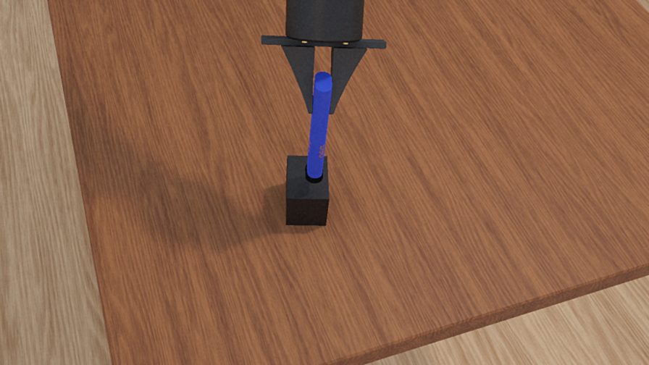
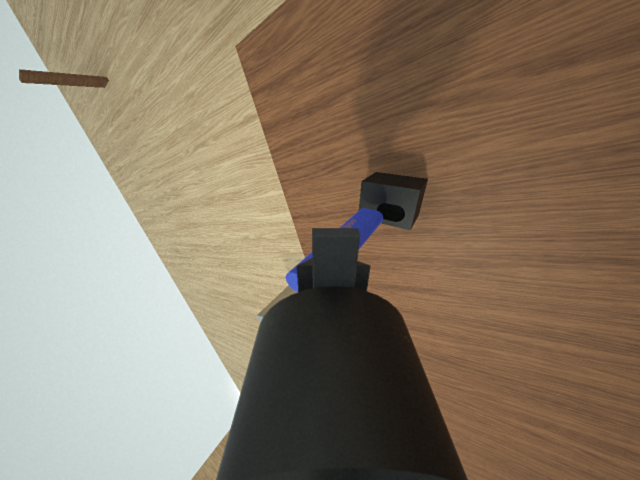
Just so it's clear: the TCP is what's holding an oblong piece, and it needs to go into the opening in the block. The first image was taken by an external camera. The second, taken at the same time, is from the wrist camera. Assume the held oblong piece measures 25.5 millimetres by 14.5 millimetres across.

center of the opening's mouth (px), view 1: (314, 172)
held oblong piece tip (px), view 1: (314, 168)
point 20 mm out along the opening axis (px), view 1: (315, 159)
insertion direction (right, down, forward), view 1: [-0.08, 0.63, 0.77]
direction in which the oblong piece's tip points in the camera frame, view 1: [-0.08, 0.64, 0.77]
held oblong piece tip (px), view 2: (370, 216)
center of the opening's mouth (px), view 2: (390, 212)
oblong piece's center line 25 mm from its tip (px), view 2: (360, 226)
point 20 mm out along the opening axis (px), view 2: (384, 219)
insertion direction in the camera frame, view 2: [0.52, -0.44, 0.73]
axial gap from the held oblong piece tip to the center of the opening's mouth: 22.1 mm
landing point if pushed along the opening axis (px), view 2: (377, 208)
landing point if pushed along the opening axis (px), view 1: (313, 182)
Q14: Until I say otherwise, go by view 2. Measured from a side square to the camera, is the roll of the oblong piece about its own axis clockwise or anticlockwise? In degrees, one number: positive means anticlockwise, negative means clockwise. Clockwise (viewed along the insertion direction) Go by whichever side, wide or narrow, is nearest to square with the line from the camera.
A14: 34
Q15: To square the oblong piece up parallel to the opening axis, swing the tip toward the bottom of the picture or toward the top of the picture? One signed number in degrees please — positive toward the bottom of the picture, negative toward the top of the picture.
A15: 0
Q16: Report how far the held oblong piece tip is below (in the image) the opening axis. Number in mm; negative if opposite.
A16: -1.1
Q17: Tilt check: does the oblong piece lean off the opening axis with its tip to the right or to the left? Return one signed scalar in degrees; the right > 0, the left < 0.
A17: 0
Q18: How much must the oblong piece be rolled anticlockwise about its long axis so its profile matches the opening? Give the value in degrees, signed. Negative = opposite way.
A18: 0
